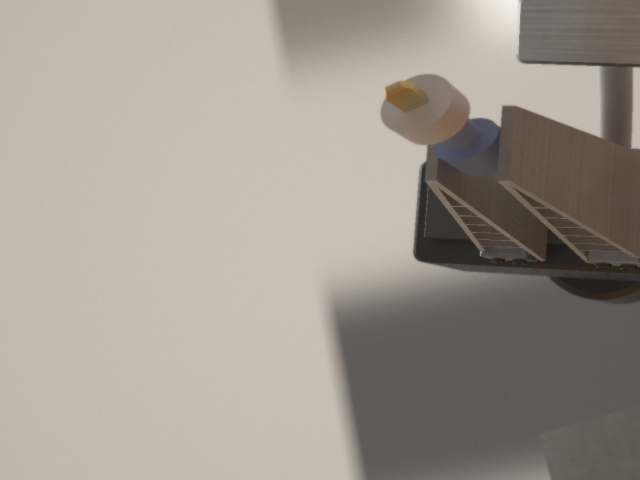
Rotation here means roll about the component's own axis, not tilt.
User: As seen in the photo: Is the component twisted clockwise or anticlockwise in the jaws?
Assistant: anticlockwise
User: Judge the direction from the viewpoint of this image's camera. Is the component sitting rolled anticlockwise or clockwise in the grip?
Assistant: anticlockwise
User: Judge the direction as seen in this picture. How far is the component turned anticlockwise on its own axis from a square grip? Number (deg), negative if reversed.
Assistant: 20
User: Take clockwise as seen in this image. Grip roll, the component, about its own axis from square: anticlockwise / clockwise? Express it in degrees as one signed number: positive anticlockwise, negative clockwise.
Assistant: 20
